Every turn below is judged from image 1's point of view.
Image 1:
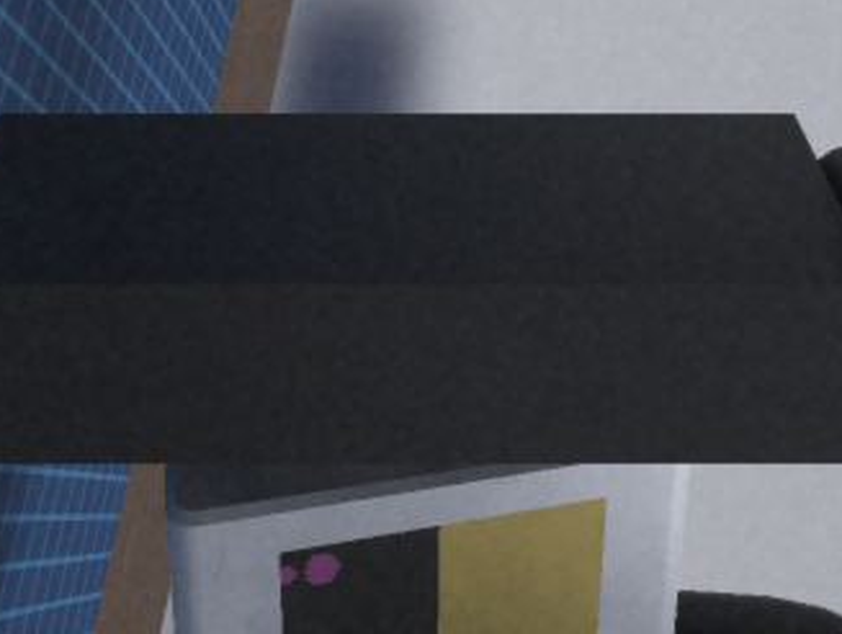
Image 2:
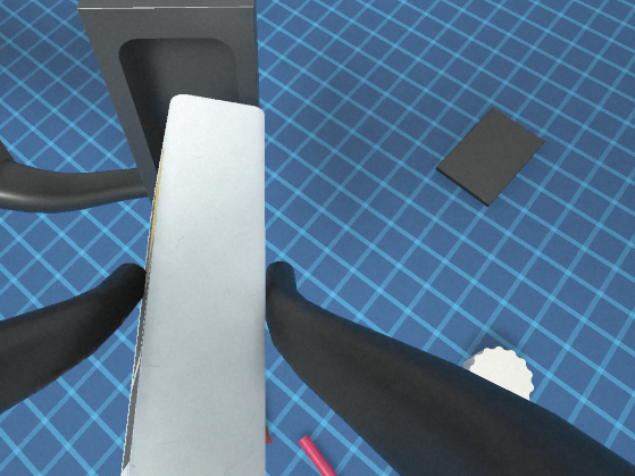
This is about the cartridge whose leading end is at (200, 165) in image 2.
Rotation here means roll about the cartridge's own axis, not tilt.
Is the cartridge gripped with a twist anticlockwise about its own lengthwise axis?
yes
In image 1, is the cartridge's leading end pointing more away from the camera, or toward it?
toward
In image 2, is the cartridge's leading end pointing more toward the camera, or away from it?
away
